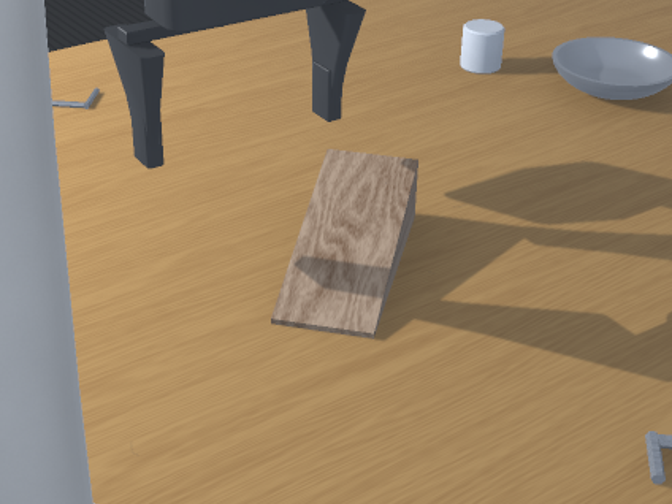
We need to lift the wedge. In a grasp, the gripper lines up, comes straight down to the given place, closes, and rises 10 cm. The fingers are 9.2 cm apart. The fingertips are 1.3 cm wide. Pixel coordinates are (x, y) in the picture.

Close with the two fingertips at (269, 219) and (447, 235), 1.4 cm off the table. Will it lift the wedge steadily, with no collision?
Yes.
